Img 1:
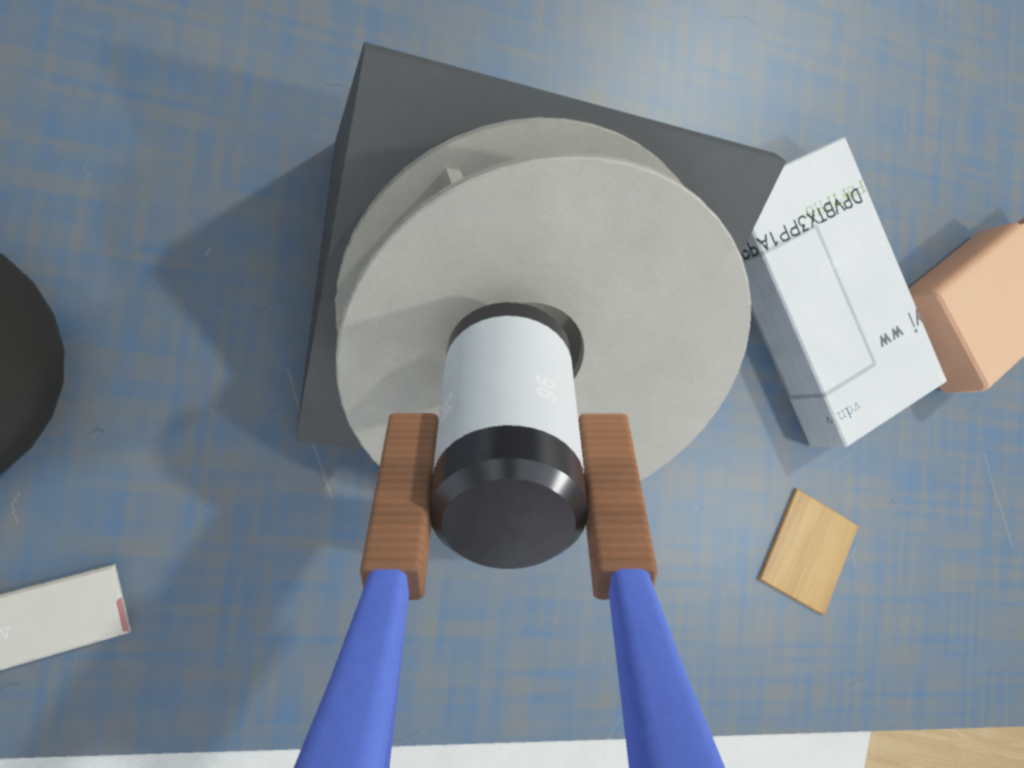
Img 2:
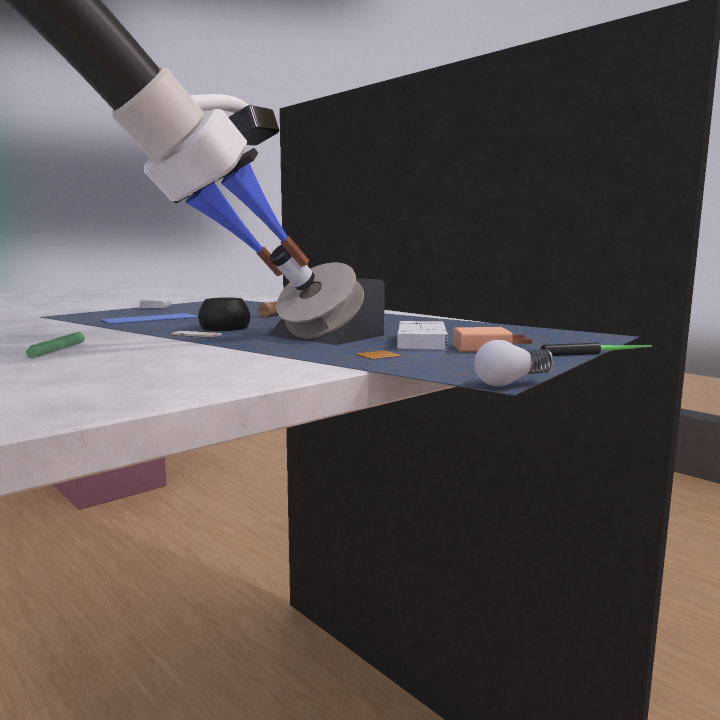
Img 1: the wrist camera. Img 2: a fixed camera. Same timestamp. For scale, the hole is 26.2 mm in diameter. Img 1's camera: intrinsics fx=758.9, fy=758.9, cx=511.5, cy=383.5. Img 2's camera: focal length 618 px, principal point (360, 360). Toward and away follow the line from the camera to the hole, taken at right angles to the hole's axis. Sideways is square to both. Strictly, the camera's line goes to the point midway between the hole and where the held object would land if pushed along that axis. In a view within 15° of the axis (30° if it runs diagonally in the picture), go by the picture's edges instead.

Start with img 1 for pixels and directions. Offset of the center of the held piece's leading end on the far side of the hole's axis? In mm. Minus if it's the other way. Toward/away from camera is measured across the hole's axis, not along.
-7
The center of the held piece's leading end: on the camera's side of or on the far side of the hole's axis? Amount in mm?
7 mm to the camera's side
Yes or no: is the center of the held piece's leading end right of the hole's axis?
No
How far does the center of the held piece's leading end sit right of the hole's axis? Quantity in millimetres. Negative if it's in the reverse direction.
-2
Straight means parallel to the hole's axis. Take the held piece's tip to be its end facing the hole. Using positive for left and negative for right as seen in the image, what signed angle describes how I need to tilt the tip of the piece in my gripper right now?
11°
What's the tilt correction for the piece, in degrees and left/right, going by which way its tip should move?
11° left
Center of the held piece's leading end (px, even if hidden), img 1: (508, 348)
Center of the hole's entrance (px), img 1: (522, 358)
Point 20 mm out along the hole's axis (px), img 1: (543, 418)
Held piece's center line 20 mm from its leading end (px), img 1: (508, 415)
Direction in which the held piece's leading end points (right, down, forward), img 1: [-0.01, -0.61, 0.79]
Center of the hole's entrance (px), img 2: (310, 289)
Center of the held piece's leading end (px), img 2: (306, 282)
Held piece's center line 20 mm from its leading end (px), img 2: (294, 269)
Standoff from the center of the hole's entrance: 5 mm
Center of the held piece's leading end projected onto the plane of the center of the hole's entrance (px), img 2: (308, 286)
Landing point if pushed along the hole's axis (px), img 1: (503, 335)
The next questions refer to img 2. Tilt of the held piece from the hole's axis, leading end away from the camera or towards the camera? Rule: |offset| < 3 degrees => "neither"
Towards
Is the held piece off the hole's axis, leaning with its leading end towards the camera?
Yes
